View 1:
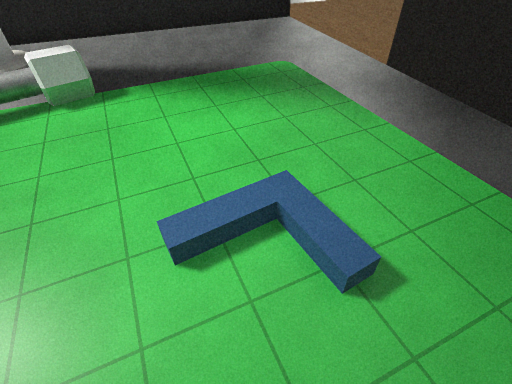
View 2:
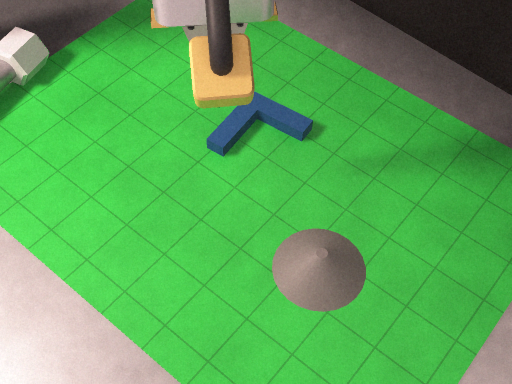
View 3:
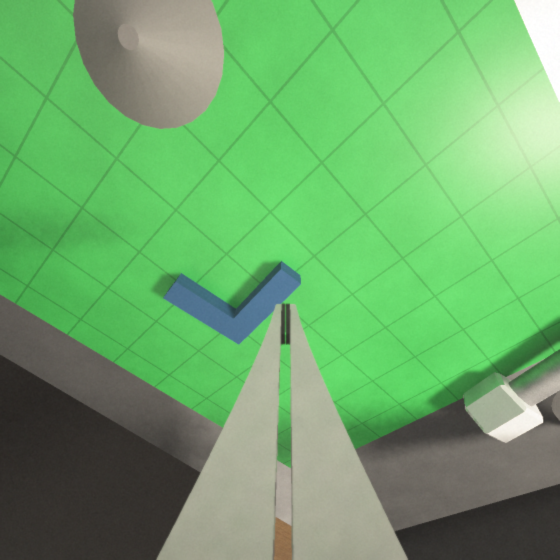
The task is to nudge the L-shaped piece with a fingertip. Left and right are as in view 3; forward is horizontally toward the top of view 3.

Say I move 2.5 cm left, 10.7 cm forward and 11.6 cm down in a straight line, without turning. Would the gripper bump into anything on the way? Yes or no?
Yes
